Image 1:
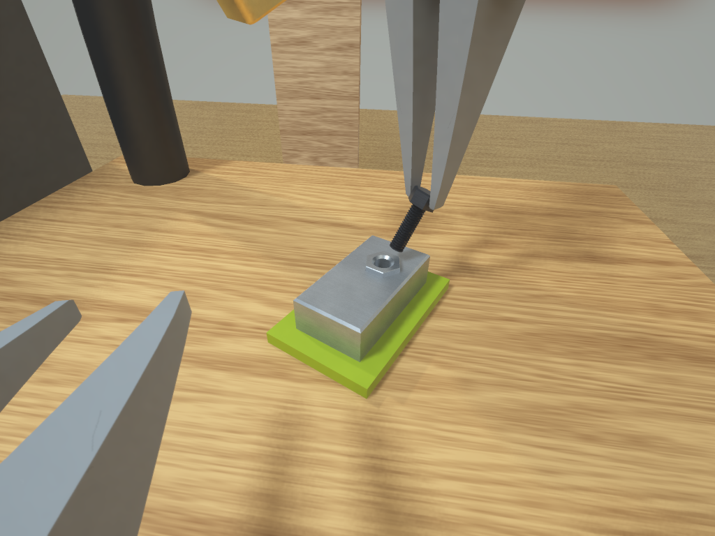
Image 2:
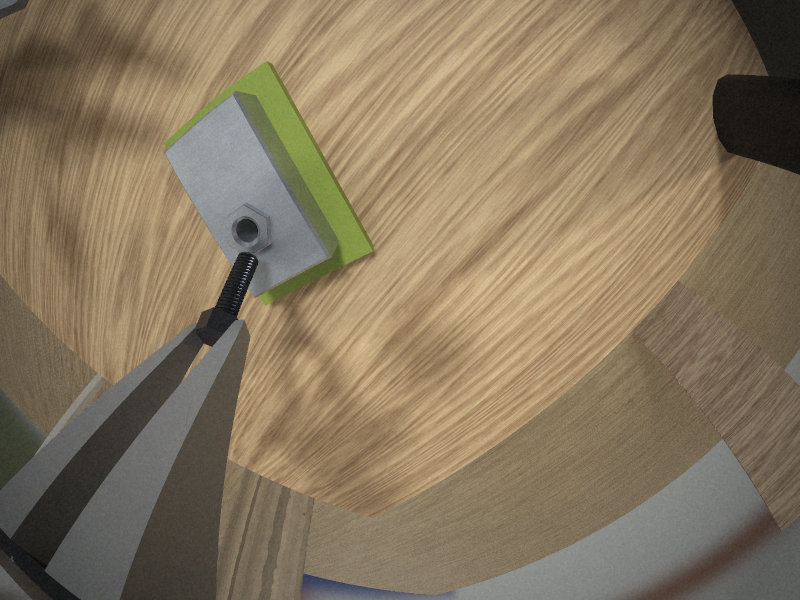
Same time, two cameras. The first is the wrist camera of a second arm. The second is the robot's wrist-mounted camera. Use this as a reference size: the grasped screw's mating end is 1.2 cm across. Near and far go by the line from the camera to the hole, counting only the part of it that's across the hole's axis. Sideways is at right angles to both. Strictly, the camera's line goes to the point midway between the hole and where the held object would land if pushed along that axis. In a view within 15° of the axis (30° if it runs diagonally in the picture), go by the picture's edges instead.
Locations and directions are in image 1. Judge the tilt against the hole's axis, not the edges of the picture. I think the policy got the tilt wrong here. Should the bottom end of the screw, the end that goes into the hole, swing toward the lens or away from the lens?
away

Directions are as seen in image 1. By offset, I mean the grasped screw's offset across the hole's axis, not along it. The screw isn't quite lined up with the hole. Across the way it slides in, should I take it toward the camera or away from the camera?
toward

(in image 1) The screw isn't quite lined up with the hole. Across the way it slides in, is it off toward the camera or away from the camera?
away

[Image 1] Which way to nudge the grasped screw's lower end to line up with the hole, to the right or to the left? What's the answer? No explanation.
Left

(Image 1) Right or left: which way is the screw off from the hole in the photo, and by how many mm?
Right, 9.0 mm

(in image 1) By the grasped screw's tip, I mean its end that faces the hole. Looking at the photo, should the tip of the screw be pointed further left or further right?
It should be pointed further right.
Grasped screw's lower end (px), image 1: x=395, y=248
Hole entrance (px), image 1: x=383, y=261
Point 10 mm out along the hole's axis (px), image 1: x=383, y=250
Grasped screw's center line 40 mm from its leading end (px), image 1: x=421, y=202
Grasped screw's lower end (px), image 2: x=248, y=258
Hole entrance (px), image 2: x=245, y=231
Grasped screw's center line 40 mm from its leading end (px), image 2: x=221, y=323
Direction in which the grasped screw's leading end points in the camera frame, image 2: [0.06, -0.81, 0.59]
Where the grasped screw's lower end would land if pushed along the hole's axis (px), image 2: x=253, y=254
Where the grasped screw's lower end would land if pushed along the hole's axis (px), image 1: x=395, y=255

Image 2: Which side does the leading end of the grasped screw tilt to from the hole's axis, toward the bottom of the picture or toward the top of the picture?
Up

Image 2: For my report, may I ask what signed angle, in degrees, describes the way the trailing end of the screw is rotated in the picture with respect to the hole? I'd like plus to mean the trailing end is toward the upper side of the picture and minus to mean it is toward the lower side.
-19°
